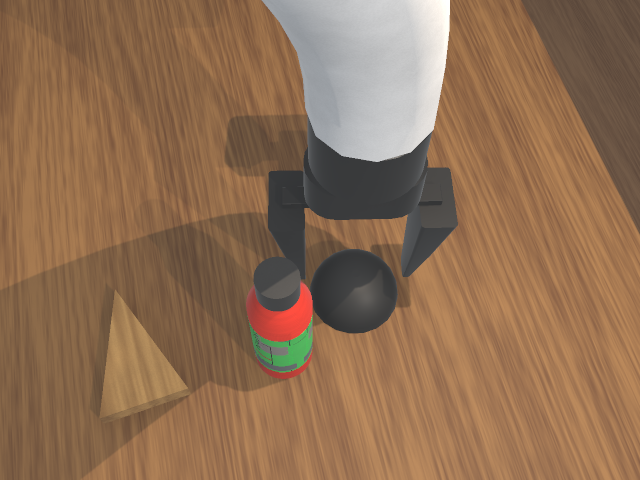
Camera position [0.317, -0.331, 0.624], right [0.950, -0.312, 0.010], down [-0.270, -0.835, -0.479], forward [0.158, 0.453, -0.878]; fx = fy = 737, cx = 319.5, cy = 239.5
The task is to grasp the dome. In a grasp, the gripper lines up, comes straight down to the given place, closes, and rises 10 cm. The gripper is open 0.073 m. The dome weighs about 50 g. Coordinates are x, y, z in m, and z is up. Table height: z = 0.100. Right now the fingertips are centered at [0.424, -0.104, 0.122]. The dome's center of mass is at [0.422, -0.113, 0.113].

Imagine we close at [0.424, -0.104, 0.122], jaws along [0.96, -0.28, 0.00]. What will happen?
It slips out of the fingers as they lift.
